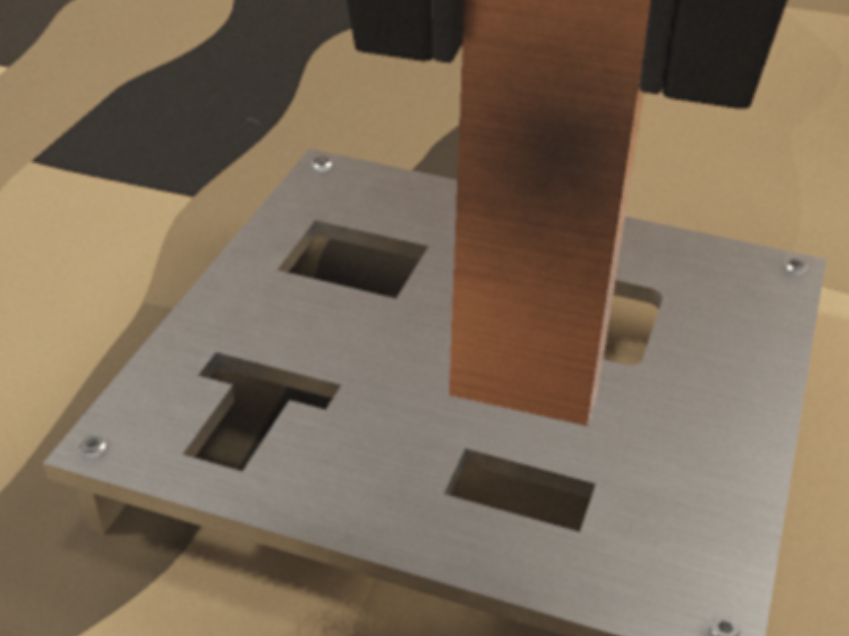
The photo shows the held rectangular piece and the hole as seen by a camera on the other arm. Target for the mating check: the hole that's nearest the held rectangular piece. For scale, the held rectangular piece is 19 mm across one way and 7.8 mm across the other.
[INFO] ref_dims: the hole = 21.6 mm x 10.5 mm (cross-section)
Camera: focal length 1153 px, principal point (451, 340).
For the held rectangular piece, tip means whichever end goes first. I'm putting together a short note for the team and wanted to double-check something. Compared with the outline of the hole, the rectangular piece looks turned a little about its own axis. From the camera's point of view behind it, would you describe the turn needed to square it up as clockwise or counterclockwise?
Clockwise
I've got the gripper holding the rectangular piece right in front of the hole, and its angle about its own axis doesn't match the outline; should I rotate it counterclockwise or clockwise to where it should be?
Rotate it 3° clockwise.
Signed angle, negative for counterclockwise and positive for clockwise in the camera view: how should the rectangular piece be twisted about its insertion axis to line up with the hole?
3°
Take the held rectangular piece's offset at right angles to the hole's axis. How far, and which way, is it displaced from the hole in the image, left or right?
1 mm left
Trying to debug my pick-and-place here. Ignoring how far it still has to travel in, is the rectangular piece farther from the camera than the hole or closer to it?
Closer
